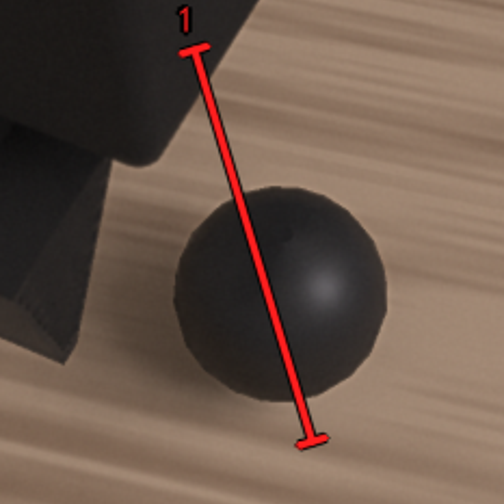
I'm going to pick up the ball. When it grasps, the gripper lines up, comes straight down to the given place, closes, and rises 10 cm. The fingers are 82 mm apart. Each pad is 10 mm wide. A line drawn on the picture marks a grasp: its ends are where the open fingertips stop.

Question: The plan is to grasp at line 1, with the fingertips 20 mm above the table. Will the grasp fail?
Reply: No.
